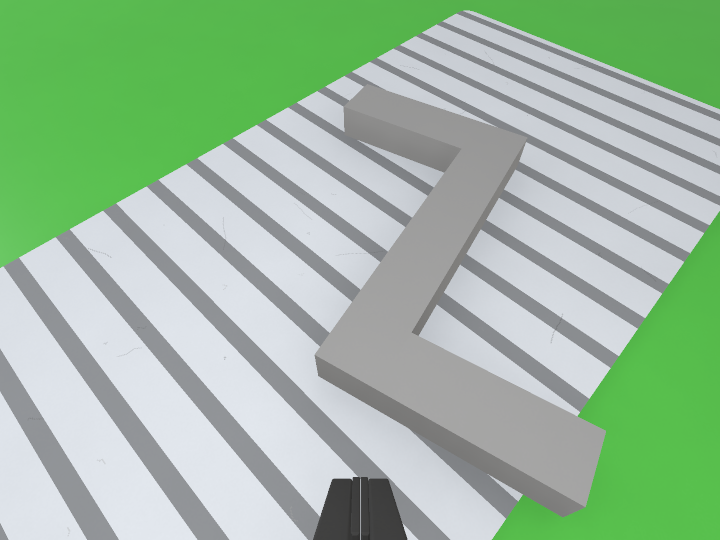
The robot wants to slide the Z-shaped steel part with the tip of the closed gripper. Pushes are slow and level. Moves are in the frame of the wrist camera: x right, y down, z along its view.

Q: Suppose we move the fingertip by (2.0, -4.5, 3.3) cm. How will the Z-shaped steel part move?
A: It slides along with almost no turn.

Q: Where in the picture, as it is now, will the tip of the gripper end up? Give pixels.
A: (415, 324)

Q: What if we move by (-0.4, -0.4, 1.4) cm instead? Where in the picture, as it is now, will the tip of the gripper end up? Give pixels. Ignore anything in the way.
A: (349, 458)
